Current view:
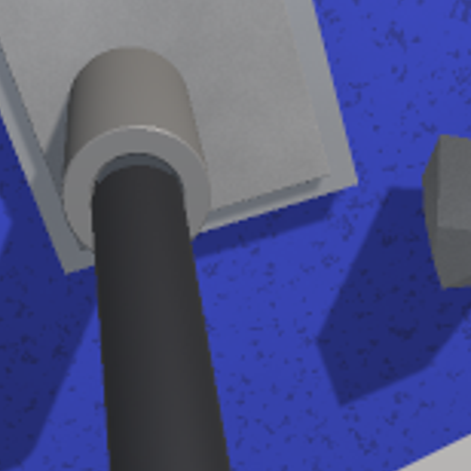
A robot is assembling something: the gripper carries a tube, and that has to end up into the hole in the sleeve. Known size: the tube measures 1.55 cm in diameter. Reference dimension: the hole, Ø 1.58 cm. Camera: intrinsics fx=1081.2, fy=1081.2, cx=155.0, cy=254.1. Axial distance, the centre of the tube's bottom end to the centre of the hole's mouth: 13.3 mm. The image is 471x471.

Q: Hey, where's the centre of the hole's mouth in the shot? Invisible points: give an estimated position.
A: [136, 197]
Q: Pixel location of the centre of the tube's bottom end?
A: [137, 202]
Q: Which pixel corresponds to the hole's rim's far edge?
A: [140, 237]
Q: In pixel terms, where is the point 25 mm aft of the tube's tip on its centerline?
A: [150, 307]
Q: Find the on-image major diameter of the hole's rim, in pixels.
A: 88
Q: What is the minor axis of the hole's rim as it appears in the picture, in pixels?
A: 81
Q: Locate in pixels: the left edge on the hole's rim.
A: [92, 201]
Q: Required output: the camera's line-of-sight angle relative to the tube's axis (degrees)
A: 39
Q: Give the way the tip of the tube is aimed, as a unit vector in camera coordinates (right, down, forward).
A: [-0.09, -0.66, 0.75]
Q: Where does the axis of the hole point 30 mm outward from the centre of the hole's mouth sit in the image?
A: [143, 275]
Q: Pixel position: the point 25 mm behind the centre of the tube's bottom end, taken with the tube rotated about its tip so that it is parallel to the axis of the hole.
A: [143, 271]
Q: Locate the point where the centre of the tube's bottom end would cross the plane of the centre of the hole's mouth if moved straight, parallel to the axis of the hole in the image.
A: [134, 172]
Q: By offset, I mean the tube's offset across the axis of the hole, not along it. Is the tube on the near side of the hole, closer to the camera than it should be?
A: Yes
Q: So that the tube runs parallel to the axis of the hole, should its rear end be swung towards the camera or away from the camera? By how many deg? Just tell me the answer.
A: 15° towards
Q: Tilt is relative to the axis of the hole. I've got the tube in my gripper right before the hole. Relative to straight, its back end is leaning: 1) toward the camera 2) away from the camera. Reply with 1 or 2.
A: 2
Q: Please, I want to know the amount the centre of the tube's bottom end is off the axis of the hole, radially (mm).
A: 4.9
